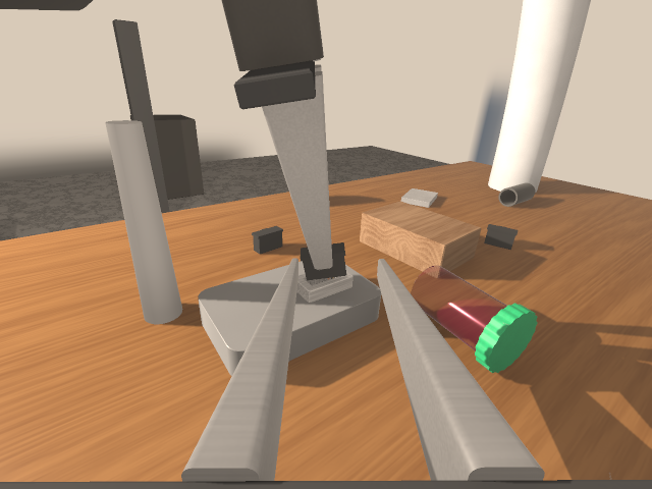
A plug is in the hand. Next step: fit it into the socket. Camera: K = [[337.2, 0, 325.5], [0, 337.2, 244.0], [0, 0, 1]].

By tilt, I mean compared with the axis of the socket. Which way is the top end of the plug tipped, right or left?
It's tipped left.

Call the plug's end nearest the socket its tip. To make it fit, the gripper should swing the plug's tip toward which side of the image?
Left

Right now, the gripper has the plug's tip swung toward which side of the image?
Right

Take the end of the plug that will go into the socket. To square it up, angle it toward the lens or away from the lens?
Toward the lens

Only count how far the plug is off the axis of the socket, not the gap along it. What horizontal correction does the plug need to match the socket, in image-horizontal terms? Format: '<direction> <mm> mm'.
left 1.4 mm

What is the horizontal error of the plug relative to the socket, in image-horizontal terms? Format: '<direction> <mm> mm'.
right 1.4 mm

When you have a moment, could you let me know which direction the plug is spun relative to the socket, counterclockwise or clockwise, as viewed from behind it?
Clockwise

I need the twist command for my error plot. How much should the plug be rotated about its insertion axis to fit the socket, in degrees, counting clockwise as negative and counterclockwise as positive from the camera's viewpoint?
34°

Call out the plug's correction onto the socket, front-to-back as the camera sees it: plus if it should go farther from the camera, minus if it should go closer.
+3.6 mm

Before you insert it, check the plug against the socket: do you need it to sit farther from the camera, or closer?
Farther
